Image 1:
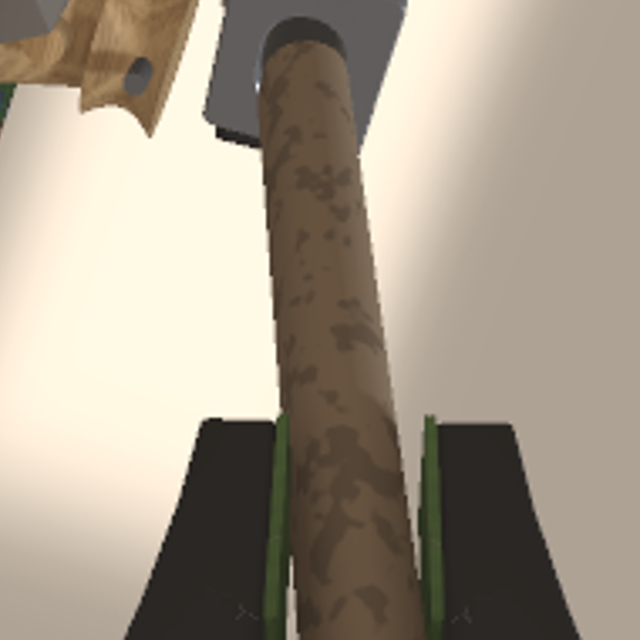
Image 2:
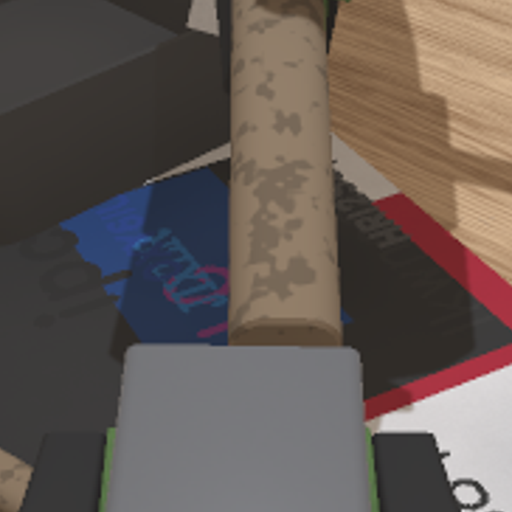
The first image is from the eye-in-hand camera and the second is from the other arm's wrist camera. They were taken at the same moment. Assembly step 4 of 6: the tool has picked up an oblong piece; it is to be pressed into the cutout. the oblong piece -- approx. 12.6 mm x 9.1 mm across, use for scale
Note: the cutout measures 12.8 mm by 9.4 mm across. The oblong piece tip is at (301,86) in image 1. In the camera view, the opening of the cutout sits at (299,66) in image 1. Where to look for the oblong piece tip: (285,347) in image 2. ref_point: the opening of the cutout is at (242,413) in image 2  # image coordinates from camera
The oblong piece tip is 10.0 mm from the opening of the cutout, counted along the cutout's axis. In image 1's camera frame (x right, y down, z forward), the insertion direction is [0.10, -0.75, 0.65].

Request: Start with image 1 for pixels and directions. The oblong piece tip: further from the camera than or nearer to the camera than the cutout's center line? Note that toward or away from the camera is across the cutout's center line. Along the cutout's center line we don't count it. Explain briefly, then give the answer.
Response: Image 1: tip at (301,86), cutout at (299,66)
Image 2: tip at (285,347), cutout at (242,413)
Let g be the gap along the axis, d the offset away from image 1's camera, and s the offset to the right in image 1
s ≈ 0.6 mm
In image 1 it looks 2.0 mm out along the axis: 0.56 g + 0.83 d = 2.0
In image 2 it looks 7.4 mm out along the axis: 0.71 g + 0.03 d + 0.7 s = 7.4
Solving: g = 10.0 mm, d = -4.3 mm
Answer: Nearer
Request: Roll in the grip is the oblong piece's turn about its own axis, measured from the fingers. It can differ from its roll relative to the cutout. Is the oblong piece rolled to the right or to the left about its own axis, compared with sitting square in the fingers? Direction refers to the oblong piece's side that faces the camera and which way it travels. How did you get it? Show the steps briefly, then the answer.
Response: Across its tip, its midline runs from (264,82) to (338,90)
Square in the fingers, that would run from (264,88) to (338,84)
So it's rolled about 12° to the right
Answer: Right
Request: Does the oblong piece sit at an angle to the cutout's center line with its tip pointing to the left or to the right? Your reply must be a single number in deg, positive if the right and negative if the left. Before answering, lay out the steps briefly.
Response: Tip at (301,86)
50 mm back along its center line: (340,452)
If it were straight, that would be at (234,428)
The difference has a component of 109.6 px to the right
At about 11.63 px/mm, that's 109.6 / 11.63 = 9.4 mm
Its tail end leans asin(9.4 / 50) = 11° that way, so its tip points to the left
Answer: -11
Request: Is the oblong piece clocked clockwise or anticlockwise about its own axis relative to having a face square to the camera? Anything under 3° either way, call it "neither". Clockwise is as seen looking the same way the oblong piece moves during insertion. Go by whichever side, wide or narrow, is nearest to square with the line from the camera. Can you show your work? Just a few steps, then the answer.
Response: Across its tip, its midline runs from (264,82) to (338,90)
Square to the camera, that would run from (264,90) to (338,82)
So it's rolled about 16° clockwise
Answer: Clockwise
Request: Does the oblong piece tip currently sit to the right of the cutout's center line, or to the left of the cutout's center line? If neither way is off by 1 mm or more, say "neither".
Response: neither
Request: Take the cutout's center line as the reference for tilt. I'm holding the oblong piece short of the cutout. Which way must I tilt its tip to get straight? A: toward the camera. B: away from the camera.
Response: B
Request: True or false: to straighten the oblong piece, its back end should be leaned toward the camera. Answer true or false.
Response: true
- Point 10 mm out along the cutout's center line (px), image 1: (289,118)
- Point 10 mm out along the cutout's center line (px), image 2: (244,349)
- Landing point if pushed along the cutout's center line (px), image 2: (285,412)
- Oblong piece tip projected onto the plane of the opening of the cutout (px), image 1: (311,35)
